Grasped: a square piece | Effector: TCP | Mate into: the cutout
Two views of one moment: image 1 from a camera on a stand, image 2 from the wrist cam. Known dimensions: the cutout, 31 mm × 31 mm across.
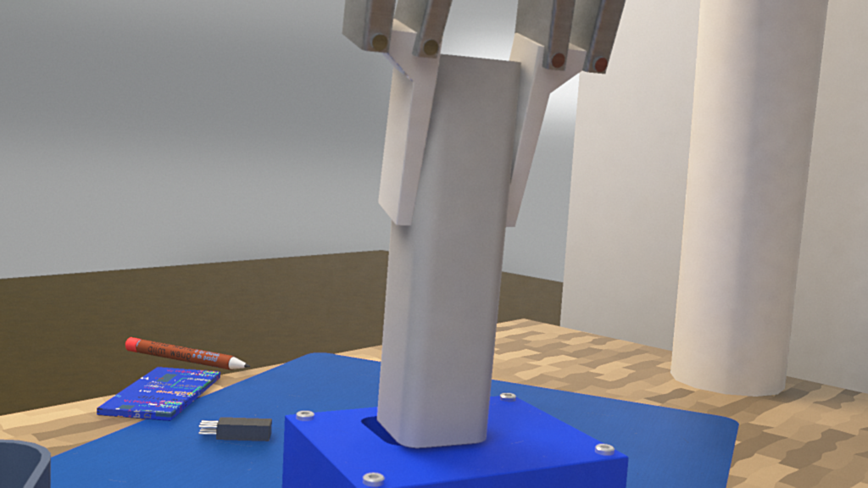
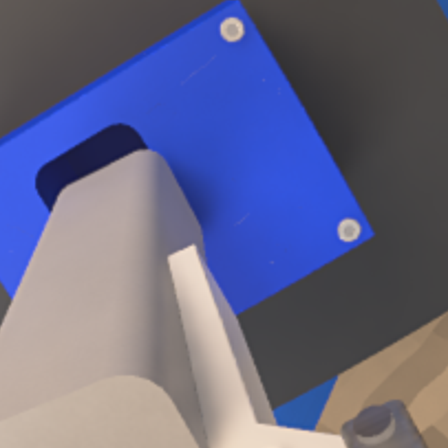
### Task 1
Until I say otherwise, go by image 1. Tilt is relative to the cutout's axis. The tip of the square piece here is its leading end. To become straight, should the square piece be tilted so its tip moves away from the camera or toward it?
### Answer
It should be tilted so its tip moves toward the camera.

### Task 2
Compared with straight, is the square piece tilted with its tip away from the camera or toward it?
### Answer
It's tilted with its tip away from the camera.

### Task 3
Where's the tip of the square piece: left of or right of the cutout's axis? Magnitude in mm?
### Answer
5.4 mm right

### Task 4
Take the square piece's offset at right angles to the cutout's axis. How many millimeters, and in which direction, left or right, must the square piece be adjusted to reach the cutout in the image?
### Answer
5.4 mm, left

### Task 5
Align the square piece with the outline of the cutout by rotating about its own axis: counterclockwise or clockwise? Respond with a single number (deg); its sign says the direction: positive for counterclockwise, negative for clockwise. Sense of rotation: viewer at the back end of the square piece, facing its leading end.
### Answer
4

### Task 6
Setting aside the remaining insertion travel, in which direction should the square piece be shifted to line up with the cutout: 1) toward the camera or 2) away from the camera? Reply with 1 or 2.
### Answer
2

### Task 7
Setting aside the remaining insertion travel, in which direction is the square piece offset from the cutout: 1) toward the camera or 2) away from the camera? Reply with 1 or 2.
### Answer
1

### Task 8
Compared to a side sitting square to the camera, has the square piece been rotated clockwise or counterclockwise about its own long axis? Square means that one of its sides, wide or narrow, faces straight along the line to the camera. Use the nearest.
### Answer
Counterclockwise

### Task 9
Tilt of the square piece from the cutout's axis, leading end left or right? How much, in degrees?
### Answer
1° left
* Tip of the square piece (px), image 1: (430, 427)
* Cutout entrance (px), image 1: (414, 427)
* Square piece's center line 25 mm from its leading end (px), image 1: (436, 355)
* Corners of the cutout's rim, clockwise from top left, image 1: (355, 418), (434, 410), (476, 437), (391, 447)
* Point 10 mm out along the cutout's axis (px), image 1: (416, 399)
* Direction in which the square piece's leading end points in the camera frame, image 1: [-0.08, 0.98, 0.16]
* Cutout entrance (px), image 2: (107, 195)
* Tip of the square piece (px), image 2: (129, 220)
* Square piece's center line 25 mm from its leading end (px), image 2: (125, 252)
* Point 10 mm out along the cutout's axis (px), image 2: (104, 204)
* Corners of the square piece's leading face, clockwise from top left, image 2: (48, 195), (155, 141), (209, 244), (104, 294)
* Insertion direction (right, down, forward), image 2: [0.15, -0.12, 0.98]
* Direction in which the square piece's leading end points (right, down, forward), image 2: [0.12, -0.16, 0.98]
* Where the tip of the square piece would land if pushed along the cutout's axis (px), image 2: (130, 217)
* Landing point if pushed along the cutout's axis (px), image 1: (430, 434)
